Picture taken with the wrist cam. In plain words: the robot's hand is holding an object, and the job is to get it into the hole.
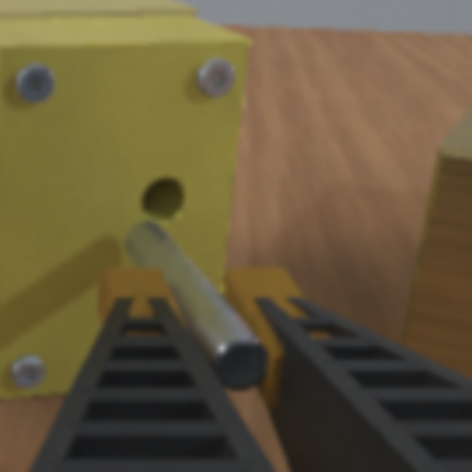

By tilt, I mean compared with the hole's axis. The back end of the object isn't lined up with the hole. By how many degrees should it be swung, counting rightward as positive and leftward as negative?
+6.6°
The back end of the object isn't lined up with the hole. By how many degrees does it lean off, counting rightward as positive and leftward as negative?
-6.6°
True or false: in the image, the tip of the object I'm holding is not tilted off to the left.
True
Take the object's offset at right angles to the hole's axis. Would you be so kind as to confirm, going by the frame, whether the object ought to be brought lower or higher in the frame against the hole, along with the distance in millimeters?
Higher, 5.1 mm
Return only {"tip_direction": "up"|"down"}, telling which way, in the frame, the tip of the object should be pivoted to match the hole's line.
{"tip_direction": "up"}
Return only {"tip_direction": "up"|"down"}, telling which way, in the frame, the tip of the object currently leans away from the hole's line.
{"tip_direction": "down"}
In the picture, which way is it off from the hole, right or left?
left
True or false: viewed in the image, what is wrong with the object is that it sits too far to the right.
False
